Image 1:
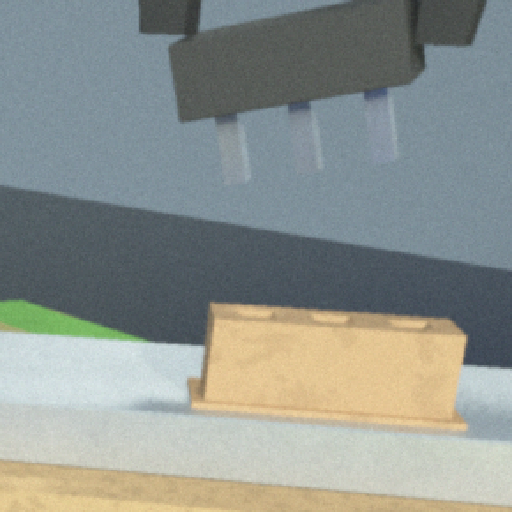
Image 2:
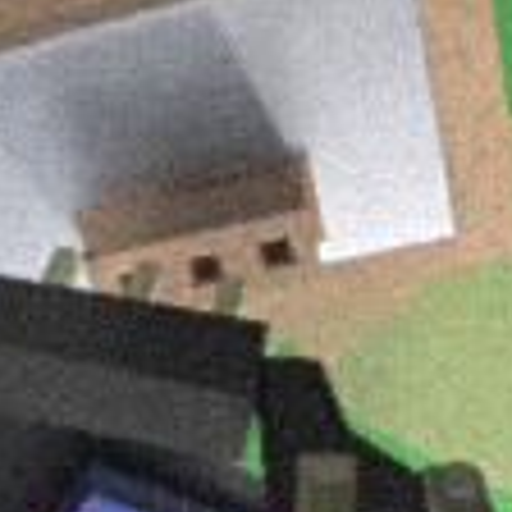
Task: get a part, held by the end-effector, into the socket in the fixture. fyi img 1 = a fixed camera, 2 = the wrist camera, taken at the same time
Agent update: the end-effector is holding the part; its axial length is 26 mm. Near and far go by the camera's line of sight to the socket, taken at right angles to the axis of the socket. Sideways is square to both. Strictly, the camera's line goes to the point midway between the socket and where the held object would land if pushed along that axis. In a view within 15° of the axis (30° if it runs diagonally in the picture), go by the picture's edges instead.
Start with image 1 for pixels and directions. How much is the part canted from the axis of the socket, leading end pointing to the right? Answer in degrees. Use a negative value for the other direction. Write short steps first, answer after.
Leading end at (309, 171)
20 mm back along its center line: (294, 51)
If it were straight, that would be at (327, 48)
The difference has a component of 32.1 px to the left
At about 6.41 px/mm, that's 32.1 / 6.41 = 5.0 mm
Its rear end leans asin(5.0 / 20) = 14° that way, so its leading end points to the right
Answer: 14
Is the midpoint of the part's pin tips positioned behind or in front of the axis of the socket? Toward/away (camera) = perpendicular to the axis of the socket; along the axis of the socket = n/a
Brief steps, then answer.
Image 1: leading end at (309, 171), socket at (333, 319)
Image 2: leading end at (150, 270), socket at (205, 269)
Let g be the gap along the axis, d the offset away from image 1's camera, and s the offset to the right in image 1
s ≈ -7.0 mm
In image 1 it looks 24.3 mm out along the axis: 0.98 g + 0.18 d = 24.3
In image 2 it looks -0.5 mm out along the axis: 0.55 g - 0.83 d - 0.04 s = -0.5
Solving: g = 22.0 mm, d = 15.5 mm
Answer: behind
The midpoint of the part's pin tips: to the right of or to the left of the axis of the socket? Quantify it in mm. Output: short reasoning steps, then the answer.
Leading end at (309, 171), socket at (333, 319)
Gap along the axis ≈ 21.9 mm
Pushed straight in, it lands at (291, 298)
Its miss has a component of 44.2 px to the left
Scale that way ≈ 6.3 px/mm
Offset = 44.2 / 6.3 = 7.0 mm
Answer: left, 7.0 mm
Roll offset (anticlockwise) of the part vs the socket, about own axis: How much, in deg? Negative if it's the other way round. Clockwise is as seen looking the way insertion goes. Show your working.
Across its leading end, its midline runs from (227, 183) to (397, 158)
Matched to the socket, that would run from (225, 188) to (397, 153)
So it's rolled about 18° clockwise
Answer: -18
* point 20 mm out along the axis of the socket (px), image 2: (211, 343)
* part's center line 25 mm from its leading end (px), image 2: (104, 398)
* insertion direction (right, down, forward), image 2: [0.08, -0.67, 0.74]
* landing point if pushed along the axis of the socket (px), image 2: (149, 194)
